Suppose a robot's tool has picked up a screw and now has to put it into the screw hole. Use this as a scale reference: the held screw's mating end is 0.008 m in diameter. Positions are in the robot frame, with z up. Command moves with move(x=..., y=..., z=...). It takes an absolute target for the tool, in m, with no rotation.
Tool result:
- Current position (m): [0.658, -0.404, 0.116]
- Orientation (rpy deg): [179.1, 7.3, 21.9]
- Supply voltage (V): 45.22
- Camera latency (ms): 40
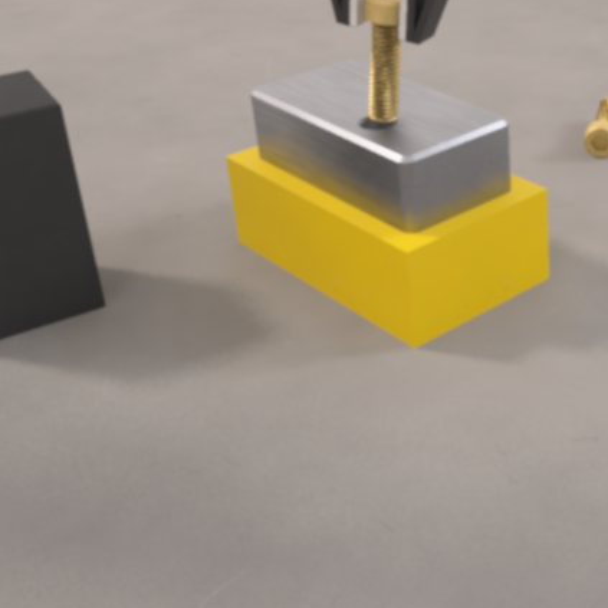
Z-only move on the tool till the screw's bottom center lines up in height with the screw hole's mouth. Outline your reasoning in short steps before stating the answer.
Now at [0.658, -0.404, 0.116]
Move by [0.000, 0.000, -0.001]
x: 0.658 + 0.000 = 0.658
y: -0.404 + 0.000 = -0.404
z: 0.116 - 0.001 = 0.115
Answer: move(x=0.658, y=-0.404, z=0.115)
